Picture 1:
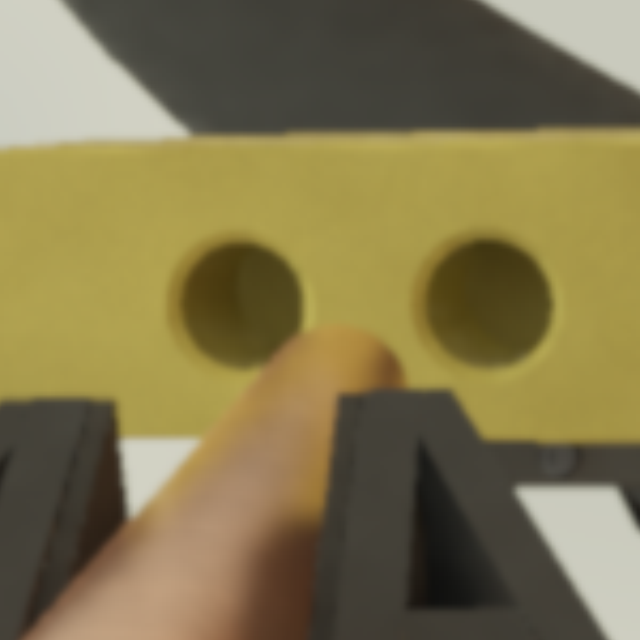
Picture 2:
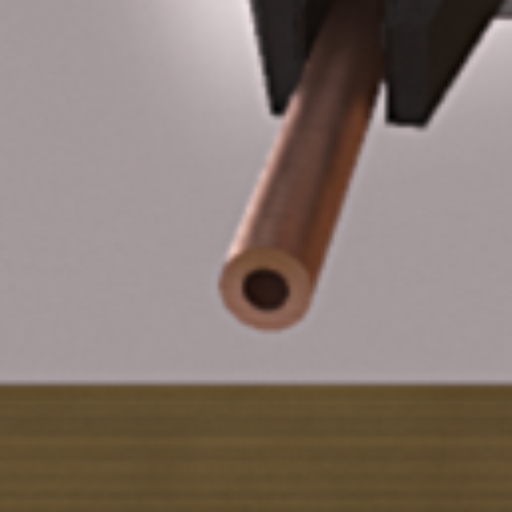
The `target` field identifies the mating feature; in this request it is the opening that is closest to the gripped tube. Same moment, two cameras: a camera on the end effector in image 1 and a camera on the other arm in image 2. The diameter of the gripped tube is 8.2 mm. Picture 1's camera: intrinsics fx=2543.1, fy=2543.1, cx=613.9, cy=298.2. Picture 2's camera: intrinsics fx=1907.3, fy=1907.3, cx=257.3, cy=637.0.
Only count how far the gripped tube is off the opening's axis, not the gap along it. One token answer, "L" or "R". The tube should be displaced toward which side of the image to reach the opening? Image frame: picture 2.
R

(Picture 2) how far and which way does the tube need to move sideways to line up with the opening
3.4 mm right

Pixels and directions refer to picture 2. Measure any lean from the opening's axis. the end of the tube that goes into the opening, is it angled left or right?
left

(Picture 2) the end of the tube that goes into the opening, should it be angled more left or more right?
right

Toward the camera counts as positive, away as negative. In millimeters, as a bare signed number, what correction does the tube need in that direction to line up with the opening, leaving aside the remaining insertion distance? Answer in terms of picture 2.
-2.9

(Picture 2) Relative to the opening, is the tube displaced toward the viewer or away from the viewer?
Toward the viewer

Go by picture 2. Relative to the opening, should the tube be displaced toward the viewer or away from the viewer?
Away from the viewer
